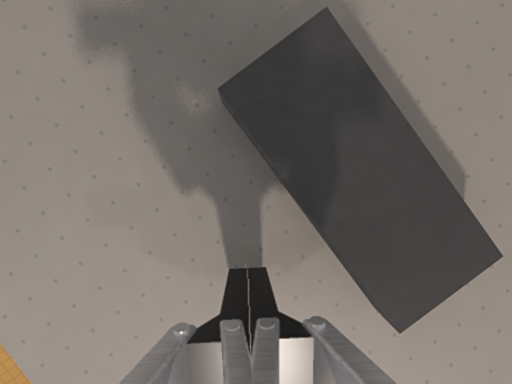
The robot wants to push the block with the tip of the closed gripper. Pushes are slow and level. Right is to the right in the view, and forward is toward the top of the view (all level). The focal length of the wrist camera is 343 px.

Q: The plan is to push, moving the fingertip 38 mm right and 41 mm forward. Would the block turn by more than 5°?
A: No.
